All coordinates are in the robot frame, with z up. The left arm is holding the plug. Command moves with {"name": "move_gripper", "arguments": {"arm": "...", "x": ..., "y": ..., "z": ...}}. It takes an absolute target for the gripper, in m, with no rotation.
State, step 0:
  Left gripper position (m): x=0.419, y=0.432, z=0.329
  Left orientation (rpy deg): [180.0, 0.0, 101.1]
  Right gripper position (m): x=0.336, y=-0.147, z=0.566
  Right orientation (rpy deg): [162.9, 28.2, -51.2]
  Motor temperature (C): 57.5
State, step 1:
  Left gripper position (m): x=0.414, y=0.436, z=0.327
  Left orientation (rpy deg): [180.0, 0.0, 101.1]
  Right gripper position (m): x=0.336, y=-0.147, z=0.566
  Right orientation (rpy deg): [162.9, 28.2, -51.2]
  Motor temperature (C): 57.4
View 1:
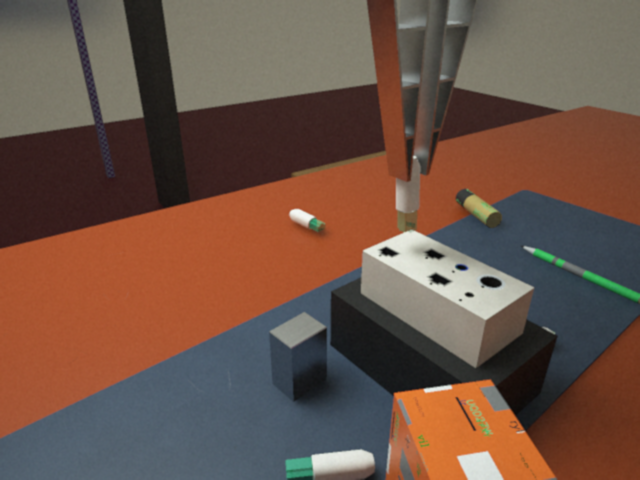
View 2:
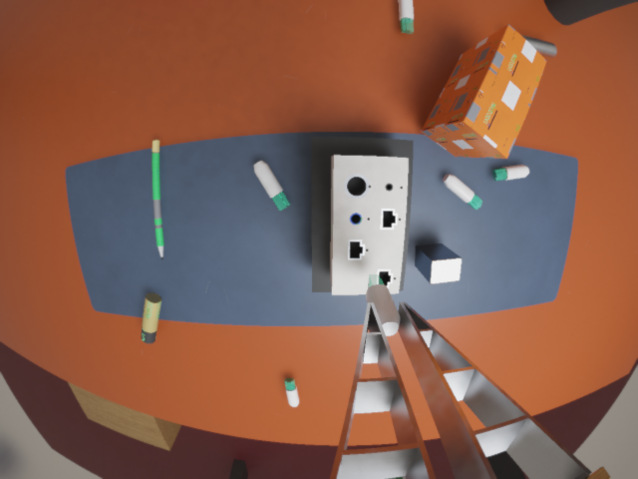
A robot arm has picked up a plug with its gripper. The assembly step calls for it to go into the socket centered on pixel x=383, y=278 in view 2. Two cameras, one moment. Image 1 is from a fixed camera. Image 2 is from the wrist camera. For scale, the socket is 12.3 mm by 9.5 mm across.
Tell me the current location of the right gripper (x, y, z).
x=0.336, y=-0.147, z=0.566
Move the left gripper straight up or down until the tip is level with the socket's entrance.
{"name": "move_gripper", "arguments": {"arm": "left", "x": 0.414, "y": 0.436, "z": 0.311}}
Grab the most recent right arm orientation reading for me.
[162.9, 28.2, -51.2]
